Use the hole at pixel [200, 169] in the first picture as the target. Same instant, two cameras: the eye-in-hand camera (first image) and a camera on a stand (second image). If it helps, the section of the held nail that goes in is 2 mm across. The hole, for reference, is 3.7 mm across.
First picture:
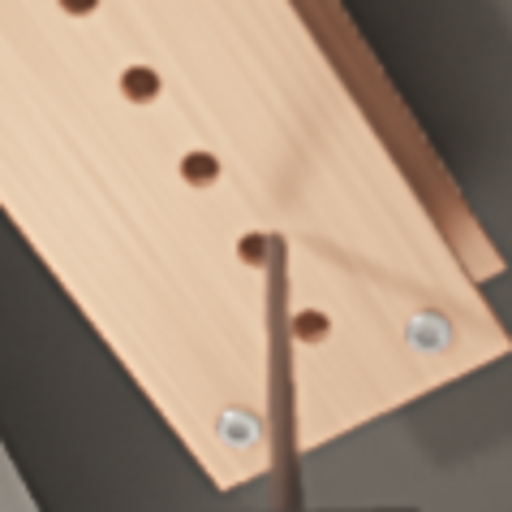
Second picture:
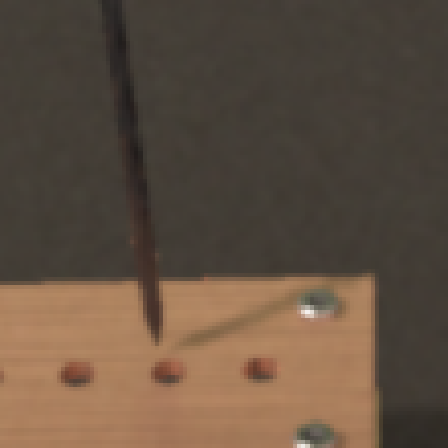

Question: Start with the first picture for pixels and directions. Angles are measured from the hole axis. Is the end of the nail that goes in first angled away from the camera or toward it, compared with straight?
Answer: away
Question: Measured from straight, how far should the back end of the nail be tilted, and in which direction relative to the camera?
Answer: 8°, away from the camera
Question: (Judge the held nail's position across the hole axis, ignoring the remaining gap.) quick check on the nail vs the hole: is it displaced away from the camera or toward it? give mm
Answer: away from the camera, 3.7 mm
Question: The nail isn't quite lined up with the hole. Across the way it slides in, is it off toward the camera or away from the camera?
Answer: away
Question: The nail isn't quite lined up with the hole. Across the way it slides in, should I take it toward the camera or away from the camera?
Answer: toward
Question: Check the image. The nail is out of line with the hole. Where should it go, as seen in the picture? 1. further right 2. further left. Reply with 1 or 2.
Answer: 2
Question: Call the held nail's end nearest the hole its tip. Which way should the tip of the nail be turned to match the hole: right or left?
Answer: Right
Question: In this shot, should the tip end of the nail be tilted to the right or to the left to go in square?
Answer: It should be tilted to the right.
